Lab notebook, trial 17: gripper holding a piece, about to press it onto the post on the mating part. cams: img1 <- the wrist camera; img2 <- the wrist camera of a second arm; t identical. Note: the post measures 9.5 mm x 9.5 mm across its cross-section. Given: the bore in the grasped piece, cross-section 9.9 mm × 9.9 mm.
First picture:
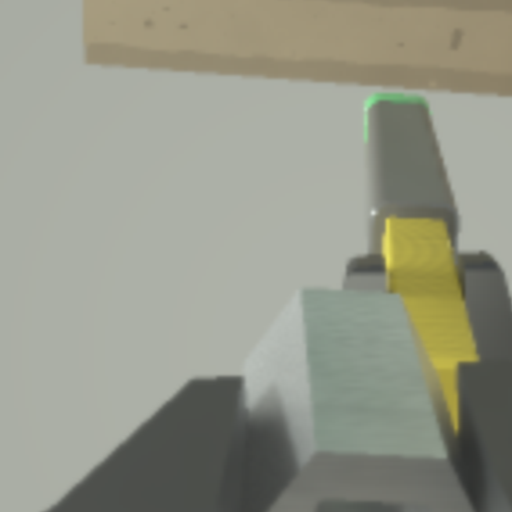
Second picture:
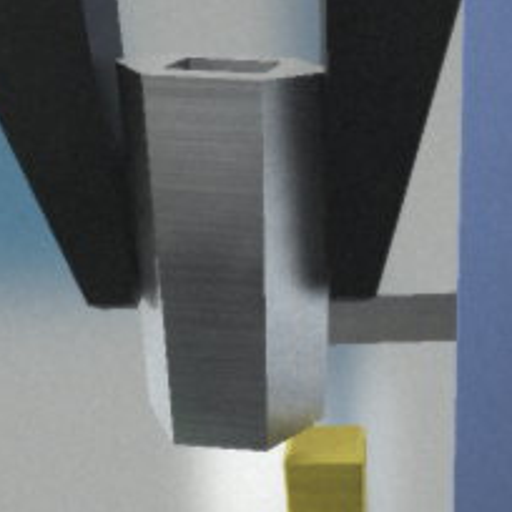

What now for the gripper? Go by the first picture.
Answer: Swing the piece's tail end 4° to the left and 3° nearer to the camera, pivoting on its leading end. Twist it 3° anticlockwise, as seen from its tail end. Shift the piece 10.5 mm to the right and 5.4 mm further from the camera. Then slide it straight on.
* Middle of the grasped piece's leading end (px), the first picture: (341, 367)
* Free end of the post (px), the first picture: (436, 399)
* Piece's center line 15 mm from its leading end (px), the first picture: (351, 428)
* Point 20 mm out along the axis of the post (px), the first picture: (447, 480)
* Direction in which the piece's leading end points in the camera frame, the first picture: [-0.08, -0.41, 0.91]
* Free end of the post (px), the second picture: (324, 438)
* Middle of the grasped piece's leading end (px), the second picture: (236, 413)
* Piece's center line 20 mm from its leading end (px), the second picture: (230, 248)
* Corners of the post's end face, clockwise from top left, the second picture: (294, 425), (359, 424), (356, 453), (288, 454)
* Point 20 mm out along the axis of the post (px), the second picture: (315, 268)
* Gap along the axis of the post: 1.6 mm
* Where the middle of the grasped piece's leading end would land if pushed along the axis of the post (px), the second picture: (238, 425)
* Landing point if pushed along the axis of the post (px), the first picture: (341, 361)
